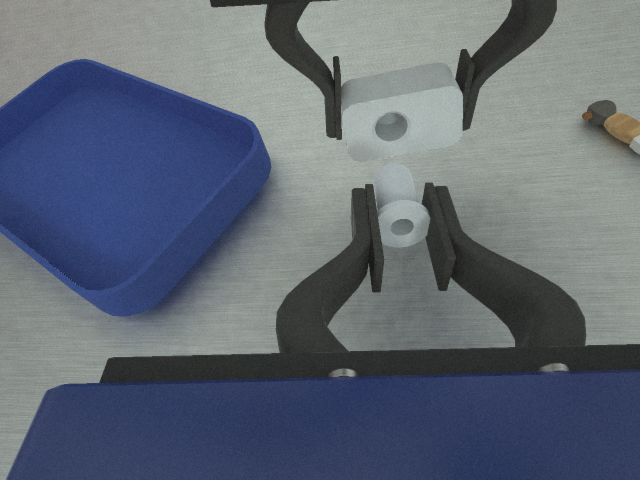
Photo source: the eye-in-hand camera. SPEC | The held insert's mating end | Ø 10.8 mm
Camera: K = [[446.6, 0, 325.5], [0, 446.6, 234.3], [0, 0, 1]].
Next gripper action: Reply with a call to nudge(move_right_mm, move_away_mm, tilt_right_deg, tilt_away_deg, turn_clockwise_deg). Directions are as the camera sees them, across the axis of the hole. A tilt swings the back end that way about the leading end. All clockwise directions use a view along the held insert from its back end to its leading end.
nudge(3.0, 5.0, 0, 0, 0)
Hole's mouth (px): (391, 129)
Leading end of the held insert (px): (392, 179)
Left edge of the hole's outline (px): (375, 133)
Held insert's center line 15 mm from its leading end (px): (399, 214)
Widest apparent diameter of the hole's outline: 33 px
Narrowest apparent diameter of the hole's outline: 28 px
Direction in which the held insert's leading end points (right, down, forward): [-0.02, -0.70, 0.71]
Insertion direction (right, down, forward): [-0.02, -0.70, 0.71]
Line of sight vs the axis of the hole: 32.4°
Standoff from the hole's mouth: 33.2 mm
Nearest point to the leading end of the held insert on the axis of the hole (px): (405, 190)
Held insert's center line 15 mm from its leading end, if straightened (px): (399, 214)
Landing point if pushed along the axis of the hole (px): (380, 118)
